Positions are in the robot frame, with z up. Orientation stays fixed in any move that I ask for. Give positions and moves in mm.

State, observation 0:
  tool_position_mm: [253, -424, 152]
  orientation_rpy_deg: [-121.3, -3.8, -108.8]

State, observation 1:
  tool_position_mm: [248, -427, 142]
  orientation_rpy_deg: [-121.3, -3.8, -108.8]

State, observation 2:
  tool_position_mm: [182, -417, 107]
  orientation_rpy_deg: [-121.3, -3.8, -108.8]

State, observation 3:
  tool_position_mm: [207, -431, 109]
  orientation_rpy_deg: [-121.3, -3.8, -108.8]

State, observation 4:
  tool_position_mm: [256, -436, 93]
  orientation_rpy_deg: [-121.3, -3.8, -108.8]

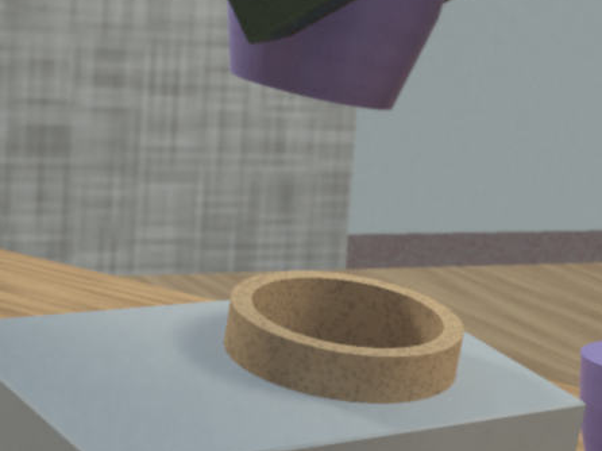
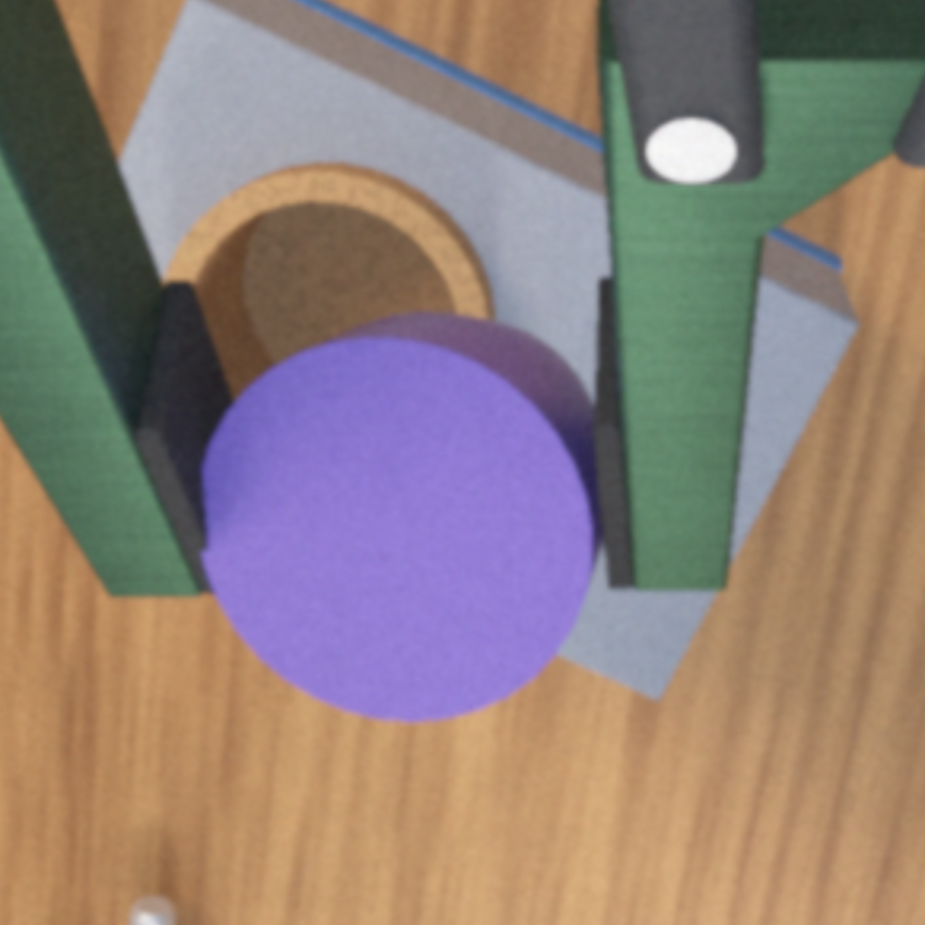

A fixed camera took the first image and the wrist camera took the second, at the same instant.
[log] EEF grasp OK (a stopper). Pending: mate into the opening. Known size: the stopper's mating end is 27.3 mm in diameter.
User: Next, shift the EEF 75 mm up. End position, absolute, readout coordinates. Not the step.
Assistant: [256, -436, 168]

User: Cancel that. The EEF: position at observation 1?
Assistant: [248, -427, 142]
